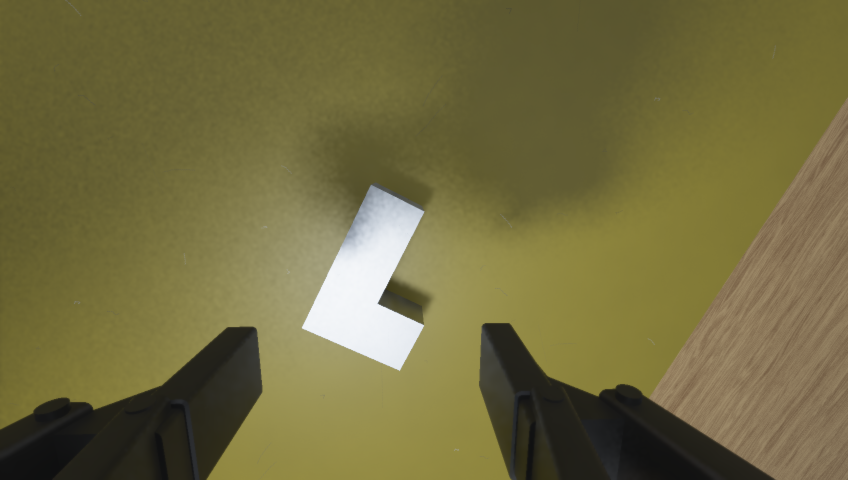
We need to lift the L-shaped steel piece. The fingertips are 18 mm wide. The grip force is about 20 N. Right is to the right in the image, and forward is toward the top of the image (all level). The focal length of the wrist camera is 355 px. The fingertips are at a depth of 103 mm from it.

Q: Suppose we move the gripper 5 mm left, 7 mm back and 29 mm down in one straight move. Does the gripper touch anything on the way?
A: No
